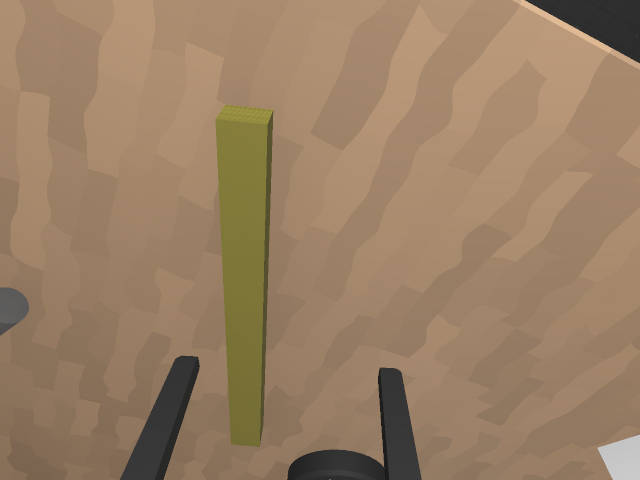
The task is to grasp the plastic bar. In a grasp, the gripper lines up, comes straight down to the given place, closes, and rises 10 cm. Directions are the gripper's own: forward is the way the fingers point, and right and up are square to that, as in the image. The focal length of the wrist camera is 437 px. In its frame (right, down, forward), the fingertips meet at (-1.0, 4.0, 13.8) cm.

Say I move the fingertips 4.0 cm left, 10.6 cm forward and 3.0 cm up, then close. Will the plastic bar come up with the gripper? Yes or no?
Yes

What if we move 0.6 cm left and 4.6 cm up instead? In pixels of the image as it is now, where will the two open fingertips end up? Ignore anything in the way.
(151, 244) and (373, 256)

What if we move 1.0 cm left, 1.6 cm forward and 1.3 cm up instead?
(175, 293) and (348, 303)

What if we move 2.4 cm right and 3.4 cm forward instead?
(286, 292) and (436, 300)

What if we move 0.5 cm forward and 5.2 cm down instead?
(218, 438) and (362, 447)

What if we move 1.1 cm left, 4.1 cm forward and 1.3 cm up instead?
(195, 250) and (347, 259)

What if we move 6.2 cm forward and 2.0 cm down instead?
(240, 281) and (364, 289)

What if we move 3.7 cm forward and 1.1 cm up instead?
(221, 262) and (375, 270)

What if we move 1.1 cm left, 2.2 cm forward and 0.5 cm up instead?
(182, 299) and (344, 308)
